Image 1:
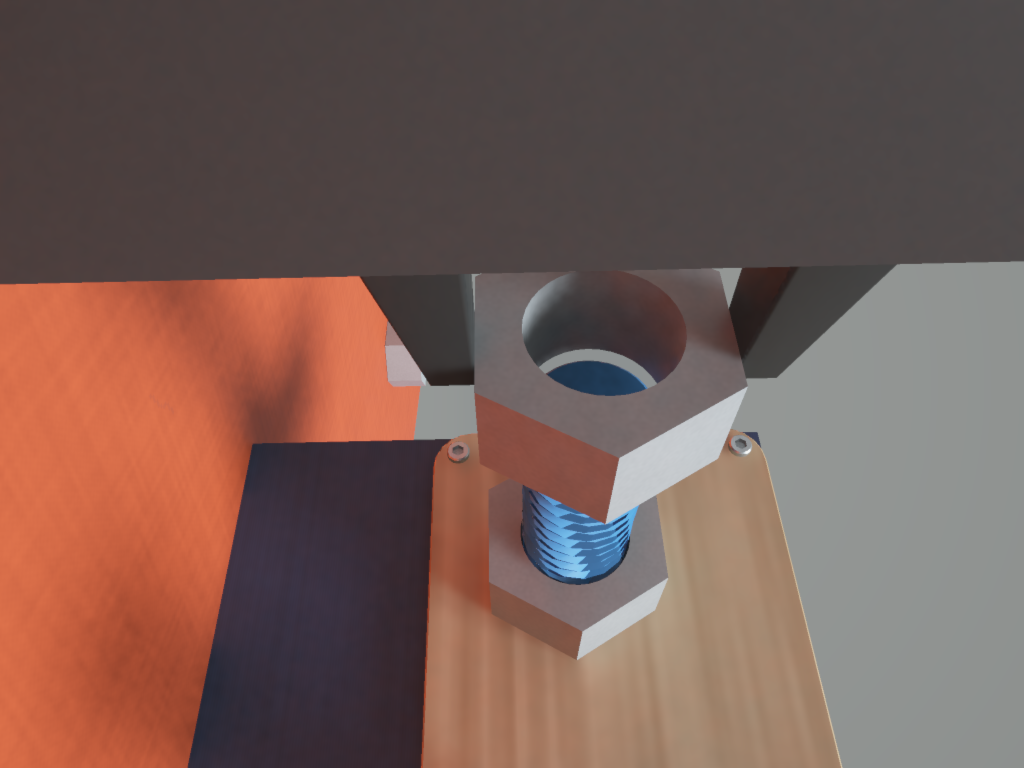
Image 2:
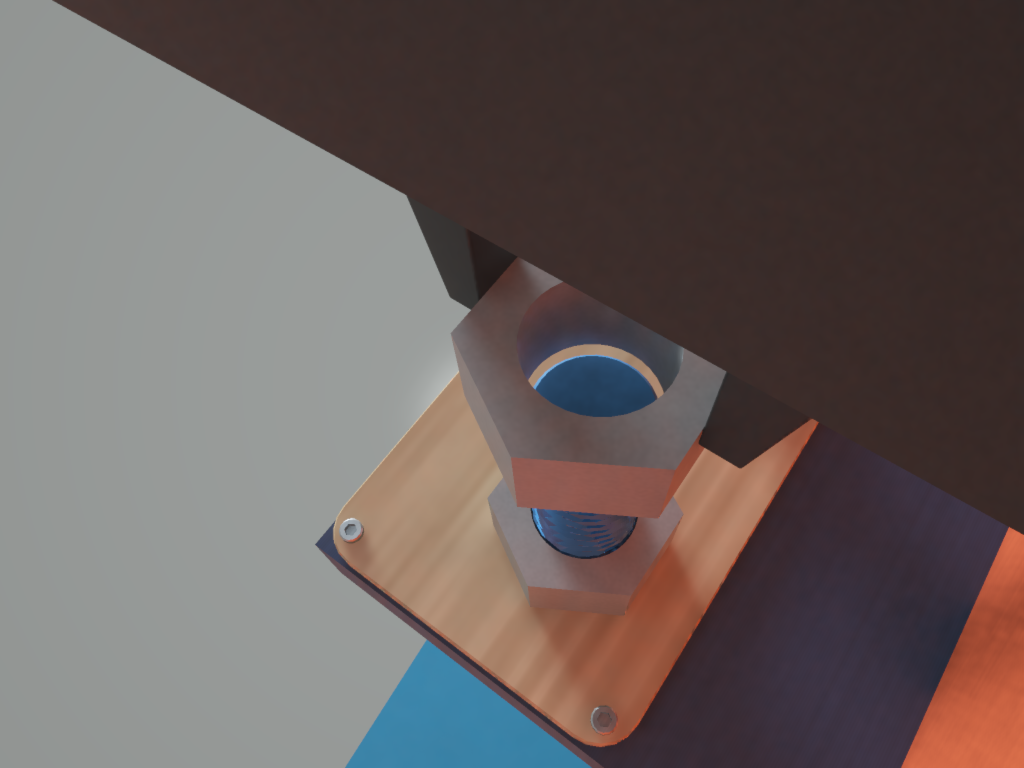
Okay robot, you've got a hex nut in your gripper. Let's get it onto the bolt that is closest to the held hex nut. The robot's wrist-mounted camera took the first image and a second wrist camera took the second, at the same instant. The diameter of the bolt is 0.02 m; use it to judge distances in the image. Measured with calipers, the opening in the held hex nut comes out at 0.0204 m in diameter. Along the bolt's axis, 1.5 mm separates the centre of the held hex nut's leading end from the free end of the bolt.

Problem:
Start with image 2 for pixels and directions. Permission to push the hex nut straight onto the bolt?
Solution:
Yes. It's lined up and straight, so guide it straight on.
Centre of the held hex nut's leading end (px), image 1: [593, 405]
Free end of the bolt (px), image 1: [591, 411]
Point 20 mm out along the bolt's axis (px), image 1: [604, 320]
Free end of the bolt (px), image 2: [593, 410]
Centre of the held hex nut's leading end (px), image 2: [593, 405]
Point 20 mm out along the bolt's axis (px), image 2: [600, 336]
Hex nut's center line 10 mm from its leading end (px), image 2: [596, 370]
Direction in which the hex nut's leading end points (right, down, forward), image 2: [0.05, 0.48, 0.88]
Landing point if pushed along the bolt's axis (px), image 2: [593, 410]
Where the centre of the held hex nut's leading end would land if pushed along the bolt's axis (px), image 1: [592, 411]
